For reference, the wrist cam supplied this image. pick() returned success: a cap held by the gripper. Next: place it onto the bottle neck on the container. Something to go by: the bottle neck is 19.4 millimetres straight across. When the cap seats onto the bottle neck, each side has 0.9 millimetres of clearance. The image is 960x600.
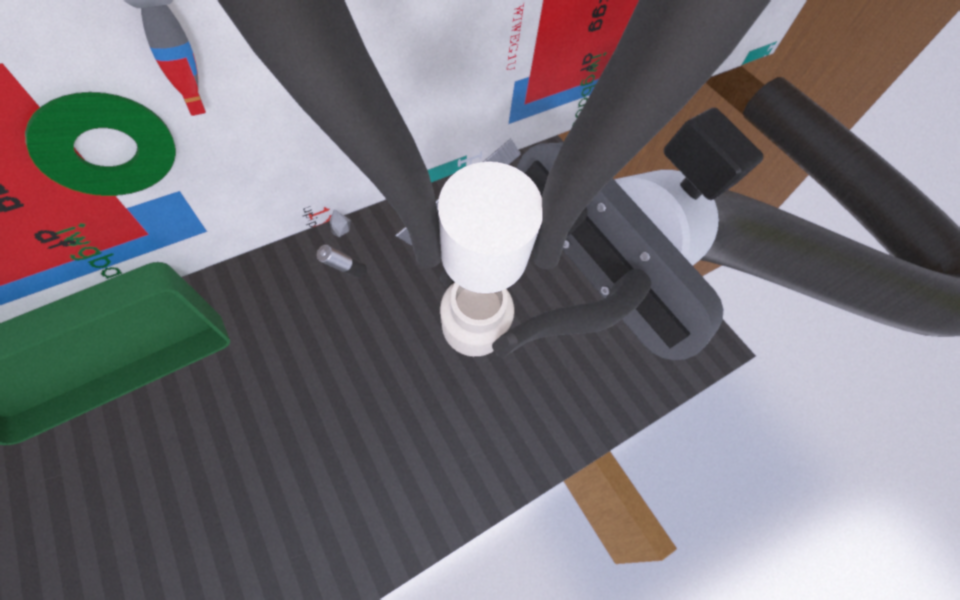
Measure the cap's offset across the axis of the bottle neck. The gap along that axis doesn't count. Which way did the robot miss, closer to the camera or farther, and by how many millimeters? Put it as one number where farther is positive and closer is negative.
+3.6 mm
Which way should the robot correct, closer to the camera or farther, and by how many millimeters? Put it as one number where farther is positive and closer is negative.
-3.6 mm
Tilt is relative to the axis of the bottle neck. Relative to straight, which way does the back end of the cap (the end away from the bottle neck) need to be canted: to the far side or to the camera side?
Camera side
